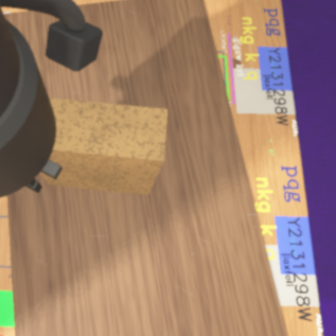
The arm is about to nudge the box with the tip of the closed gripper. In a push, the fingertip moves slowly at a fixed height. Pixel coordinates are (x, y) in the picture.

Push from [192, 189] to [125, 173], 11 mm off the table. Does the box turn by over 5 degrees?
No.

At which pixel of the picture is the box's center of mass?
[98, 152]

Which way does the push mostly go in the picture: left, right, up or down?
left
